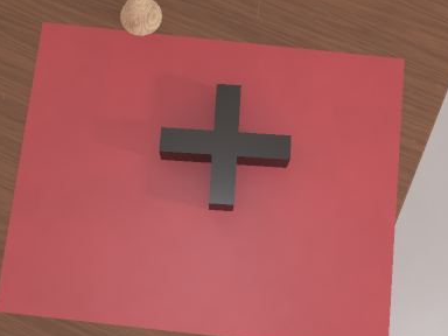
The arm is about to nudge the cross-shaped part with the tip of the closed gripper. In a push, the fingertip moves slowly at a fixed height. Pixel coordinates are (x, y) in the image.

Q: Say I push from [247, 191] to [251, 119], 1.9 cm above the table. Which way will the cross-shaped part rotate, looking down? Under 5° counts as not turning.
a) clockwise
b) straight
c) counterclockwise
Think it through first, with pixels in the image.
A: In the image, it goes mostly up.
The center of mass is at [224, 147].
The push's line passes right of the center of mass.
Pushing up, right of the center of mass, turns it counterclockwise.
Answer: c
